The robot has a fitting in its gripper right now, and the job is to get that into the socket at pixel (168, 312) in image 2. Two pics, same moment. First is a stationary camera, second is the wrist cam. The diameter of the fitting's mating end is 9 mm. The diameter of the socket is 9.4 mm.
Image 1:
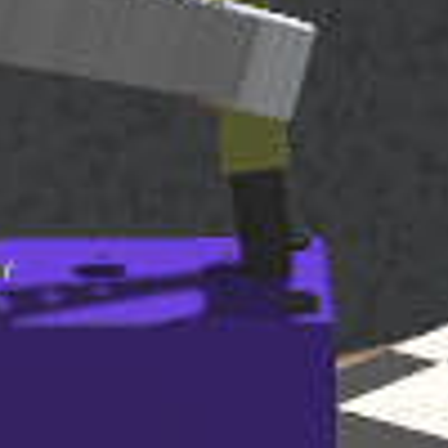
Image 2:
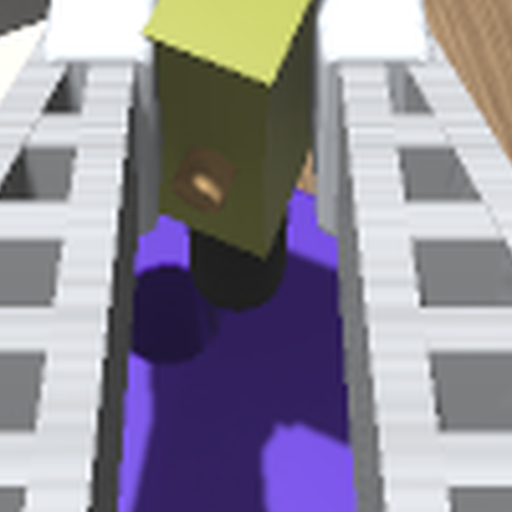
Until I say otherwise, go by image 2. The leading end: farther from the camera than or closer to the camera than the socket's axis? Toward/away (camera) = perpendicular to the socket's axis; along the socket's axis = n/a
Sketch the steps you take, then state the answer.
Image 2: leading end at (237, 264), socket at (168, 312)
Image 1: leading end at (268, 271), socket at (229, 268)
Let g be the gap along the axis, d the offset away from image 2's camera, and s the offset to the right in image 2
s ≈ 6.4 mm
In image 2 it looks 4.0 mm out along the axis: 0.44 g + 0.9 d - 0.04 s = 4.0
In image 1 it looks -0.6 mm out along the axis: 0.96 g + 0.12 d - 0.27 s = -0.6
Solving: g = 0.6 mm, d = 4.4 mm
=> farther
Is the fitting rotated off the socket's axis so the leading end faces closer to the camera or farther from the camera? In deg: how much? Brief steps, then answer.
If it were straight, the fitting would be seen about 28° from end-on
It's seen about 22° from end-on
Its upper end leans 28 - 22 = 6° closer to the camera, so its leading end points farther from the camera
=> 6° farther
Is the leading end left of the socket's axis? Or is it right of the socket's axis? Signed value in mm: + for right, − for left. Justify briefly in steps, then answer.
Leading end at (237, 264), socket at (168, 312)
Gap along the axis ≈ 0.6 mm
Pushed straight in, it lands at (237, 267)
Its miss has a component of 68.6 px right
Scale that way ≈ 10.72 px/mm
Offset = 68.6 / 10.72 = 6.4 mm
=> 6.4
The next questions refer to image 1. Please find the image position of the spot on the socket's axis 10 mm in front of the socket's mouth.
(228, 211)
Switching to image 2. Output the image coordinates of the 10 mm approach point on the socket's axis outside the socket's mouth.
(167, 258)
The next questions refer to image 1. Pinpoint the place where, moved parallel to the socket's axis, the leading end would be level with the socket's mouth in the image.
(268, 275)
